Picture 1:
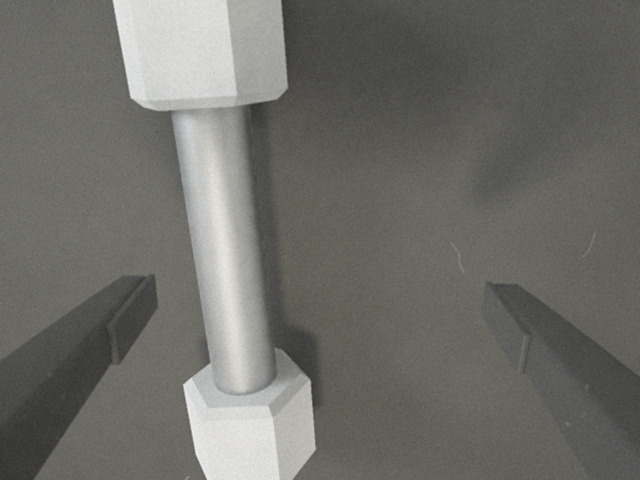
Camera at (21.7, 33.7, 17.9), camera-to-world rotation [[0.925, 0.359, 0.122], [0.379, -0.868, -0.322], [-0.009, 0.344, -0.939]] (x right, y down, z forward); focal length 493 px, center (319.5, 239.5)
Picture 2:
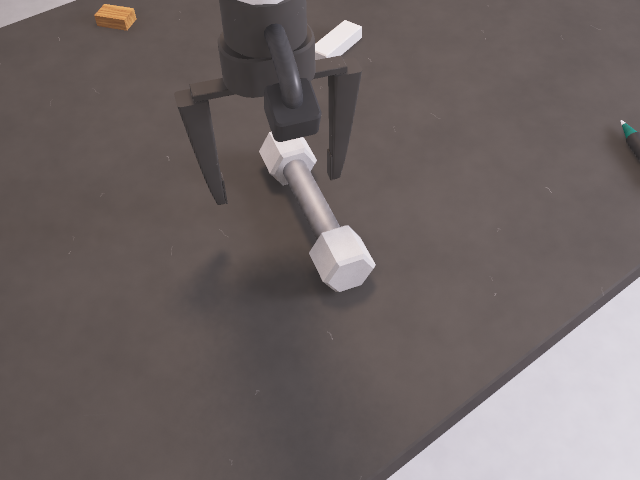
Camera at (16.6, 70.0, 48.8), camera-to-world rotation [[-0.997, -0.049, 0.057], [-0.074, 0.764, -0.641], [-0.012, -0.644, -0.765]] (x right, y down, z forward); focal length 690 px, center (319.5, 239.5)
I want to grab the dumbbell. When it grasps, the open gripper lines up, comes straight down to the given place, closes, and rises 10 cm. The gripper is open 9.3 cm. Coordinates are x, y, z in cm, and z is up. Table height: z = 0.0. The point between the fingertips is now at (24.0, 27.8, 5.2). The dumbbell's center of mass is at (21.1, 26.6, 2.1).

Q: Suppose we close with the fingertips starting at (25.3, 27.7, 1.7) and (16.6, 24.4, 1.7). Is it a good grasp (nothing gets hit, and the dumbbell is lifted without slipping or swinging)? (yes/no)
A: yes
